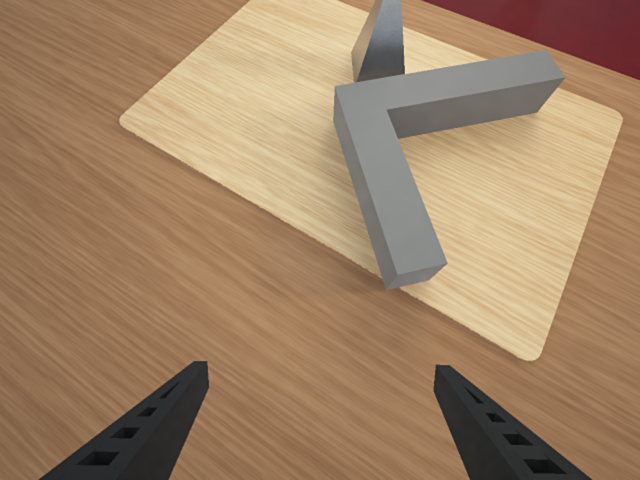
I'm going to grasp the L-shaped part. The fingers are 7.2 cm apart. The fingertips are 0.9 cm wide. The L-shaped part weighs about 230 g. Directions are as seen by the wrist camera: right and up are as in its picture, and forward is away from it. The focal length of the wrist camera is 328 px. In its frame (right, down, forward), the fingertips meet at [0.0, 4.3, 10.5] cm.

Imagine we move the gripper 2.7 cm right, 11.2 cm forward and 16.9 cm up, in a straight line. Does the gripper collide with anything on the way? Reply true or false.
false

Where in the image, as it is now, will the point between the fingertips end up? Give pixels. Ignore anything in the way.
[362, 49]

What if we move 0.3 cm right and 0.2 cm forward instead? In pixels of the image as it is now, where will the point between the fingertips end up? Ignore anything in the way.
[329, 373]

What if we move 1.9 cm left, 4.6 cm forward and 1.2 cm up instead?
[279, 308]
